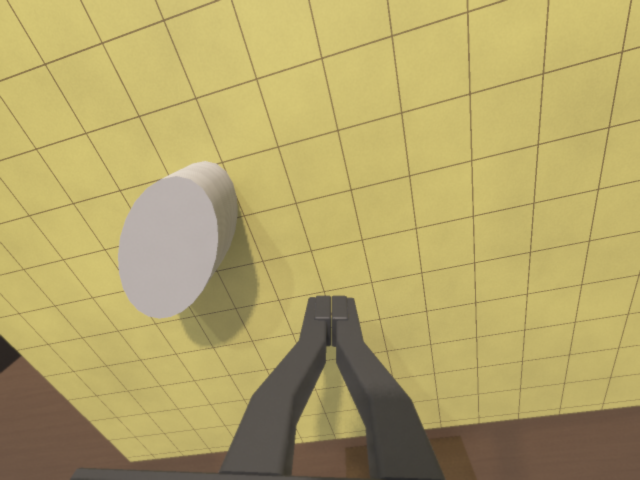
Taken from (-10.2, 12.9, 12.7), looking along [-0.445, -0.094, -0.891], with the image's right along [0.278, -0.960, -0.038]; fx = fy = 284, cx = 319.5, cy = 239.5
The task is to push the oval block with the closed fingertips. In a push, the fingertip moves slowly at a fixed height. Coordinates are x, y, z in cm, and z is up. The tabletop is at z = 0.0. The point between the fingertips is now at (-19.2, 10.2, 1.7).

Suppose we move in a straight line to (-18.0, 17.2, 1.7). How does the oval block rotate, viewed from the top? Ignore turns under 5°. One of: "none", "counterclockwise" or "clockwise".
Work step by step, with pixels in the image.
The push goes from (331, 309) to (191, 251).
In the image, it goes mostly left.
The center of mass is at (181, 242). Projected to the push's height, it's at (177, 245).
The push's line passes through the center of mass.
Pushing left, through the center of mass, slides it with almost no turn.
Answer: none
